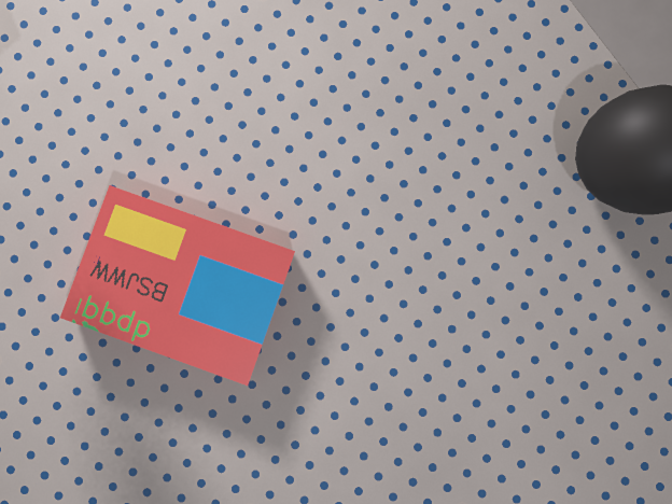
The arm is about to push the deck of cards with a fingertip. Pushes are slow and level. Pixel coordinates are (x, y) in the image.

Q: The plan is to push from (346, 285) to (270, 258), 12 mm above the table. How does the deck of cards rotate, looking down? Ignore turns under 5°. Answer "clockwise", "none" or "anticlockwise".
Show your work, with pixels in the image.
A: In the image, it goes mostly left.
The center of mass is at (181, 283).
The push's line passes above the center of mass.
Pushing left, above the center of mass, turns it counterclockwise.
Answer: anticlockwise
